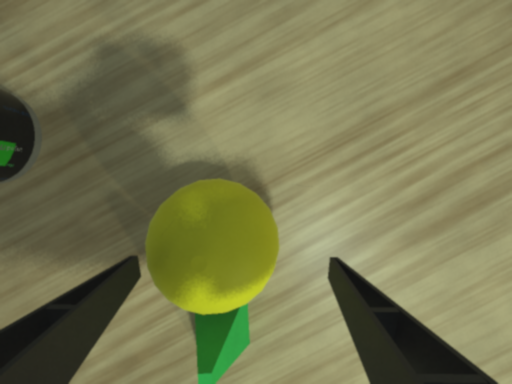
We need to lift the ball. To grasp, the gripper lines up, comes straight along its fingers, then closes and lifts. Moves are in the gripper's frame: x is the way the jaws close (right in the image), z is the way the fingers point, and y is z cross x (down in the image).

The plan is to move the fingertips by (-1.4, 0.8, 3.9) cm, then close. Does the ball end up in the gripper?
Yes
